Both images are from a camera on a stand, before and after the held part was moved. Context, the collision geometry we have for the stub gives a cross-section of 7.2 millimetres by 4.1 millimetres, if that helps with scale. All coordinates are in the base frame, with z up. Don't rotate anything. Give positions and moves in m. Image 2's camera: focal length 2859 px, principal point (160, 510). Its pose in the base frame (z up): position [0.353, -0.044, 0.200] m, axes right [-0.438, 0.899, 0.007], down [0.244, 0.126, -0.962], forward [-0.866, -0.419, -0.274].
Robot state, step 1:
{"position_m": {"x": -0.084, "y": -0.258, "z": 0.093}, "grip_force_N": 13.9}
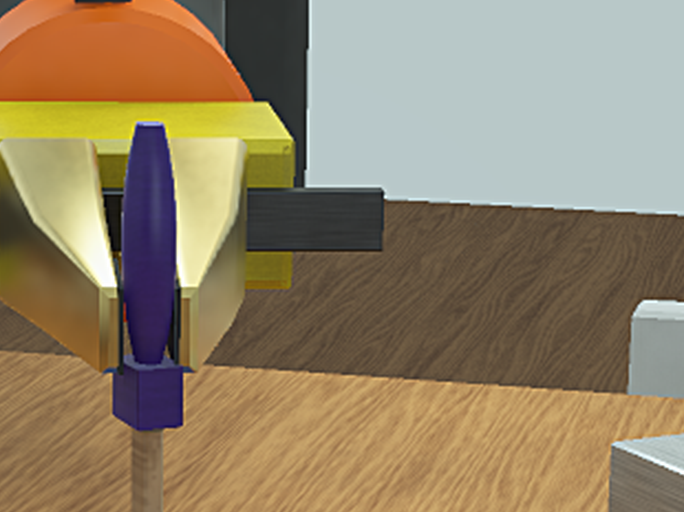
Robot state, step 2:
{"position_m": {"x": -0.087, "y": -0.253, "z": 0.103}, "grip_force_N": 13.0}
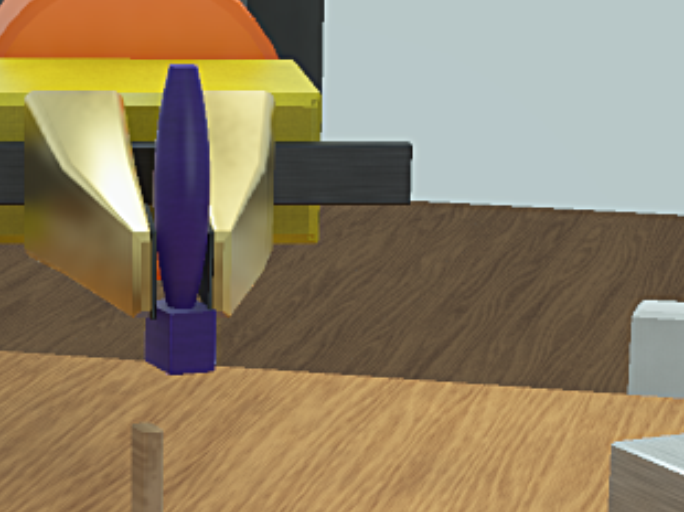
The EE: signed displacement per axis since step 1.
{"x": -0.003, "y": 0.005, "z": 0.010}

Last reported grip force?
13.0 N

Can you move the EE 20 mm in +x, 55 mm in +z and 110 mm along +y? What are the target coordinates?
{"x": -0.067, "y": -0.143, "z": 0.158}
